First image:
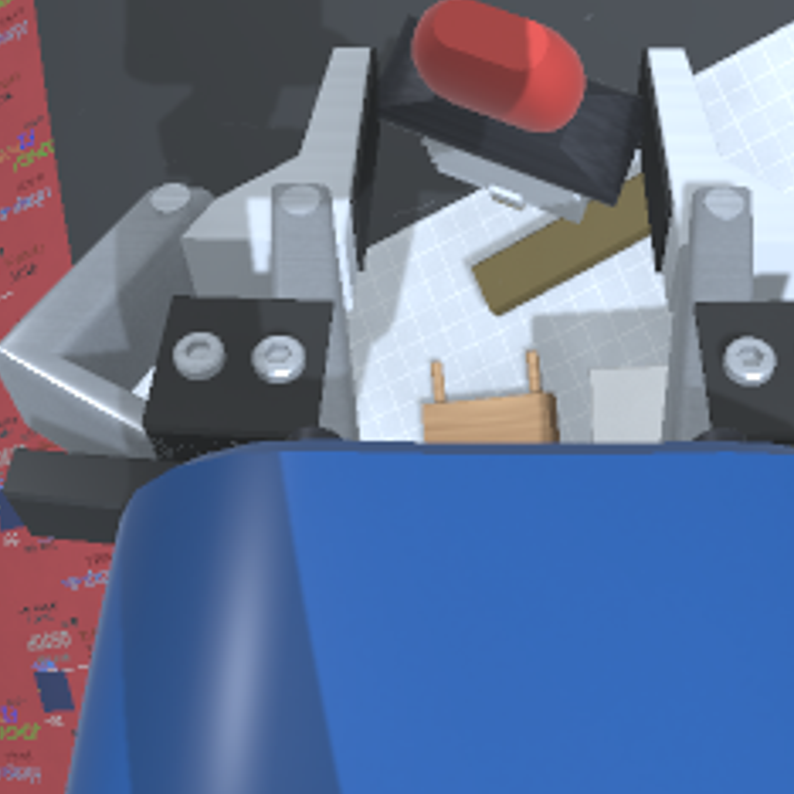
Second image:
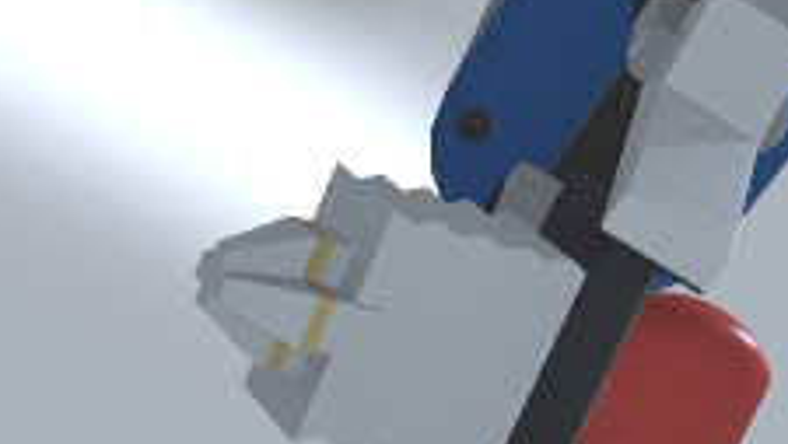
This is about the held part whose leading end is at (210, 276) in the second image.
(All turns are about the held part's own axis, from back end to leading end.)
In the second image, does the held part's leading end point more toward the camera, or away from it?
Toward
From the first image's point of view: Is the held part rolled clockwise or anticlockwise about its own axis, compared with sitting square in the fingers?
Clockwise
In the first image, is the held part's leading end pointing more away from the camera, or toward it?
Away
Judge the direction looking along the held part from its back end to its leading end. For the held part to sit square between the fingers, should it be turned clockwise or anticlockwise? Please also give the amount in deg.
Anticlockwise, 22 degrees
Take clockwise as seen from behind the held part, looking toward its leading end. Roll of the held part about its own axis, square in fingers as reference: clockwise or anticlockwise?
Clockwise
